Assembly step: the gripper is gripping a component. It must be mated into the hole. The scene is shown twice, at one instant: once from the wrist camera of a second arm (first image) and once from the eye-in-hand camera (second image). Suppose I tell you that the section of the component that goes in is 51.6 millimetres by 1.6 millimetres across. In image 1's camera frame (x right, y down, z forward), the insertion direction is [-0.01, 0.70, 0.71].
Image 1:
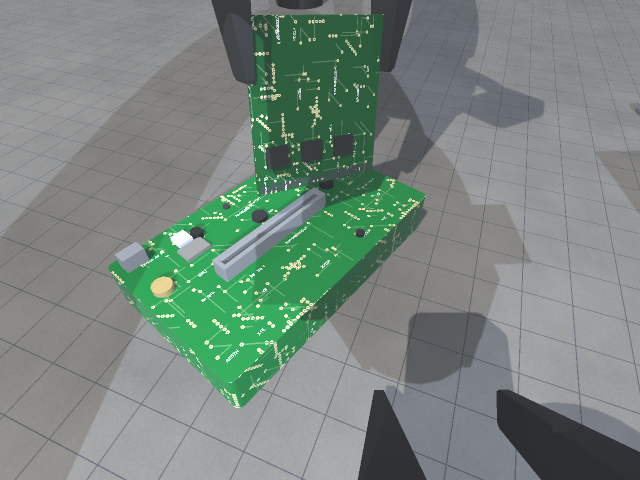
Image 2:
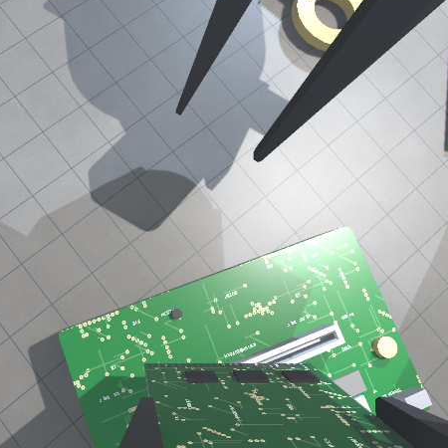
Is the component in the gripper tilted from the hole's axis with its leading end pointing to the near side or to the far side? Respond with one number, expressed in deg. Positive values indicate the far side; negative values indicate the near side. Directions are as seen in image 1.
-15
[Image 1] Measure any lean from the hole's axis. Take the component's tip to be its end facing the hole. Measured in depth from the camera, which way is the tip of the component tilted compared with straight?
Toward the camera
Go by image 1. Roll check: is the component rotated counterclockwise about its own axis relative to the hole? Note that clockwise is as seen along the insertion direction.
no
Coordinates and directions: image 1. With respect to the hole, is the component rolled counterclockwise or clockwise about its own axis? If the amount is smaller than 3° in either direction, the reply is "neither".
clockwise
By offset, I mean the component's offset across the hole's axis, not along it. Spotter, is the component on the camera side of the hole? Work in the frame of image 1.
No
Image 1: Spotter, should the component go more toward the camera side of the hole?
Yes
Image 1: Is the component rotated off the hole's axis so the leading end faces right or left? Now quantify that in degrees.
left, 1°
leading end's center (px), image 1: (318, 182)
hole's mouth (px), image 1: (273, 224)
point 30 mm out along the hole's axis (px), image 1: (266, 160)
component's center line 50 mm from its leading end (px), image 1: (318, 39)
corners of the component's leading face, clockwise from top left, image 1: (258, 194), (368, 169), (370, 170), (260, 196)
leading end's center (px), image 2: (226, 365)
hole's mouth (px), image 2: (271, 362)
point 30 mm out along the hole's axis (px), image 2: (316, 371)
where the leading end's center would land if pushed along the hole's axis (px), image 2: (213, 362)
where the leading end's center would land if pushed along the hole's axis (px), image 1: (318, 208)
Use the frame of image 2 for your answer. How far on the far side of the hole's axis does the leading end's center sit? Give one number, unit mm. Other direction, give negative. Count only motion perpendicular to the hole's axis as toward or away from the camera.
-20.1
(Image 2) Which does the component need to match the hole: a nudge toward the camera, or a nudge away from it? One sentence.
It needs a nudge away from the camera.
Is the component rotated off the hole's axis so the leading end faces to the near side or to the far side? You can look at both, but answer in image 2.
far side
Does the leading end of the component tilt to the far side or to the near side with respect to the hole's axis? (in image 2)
far side
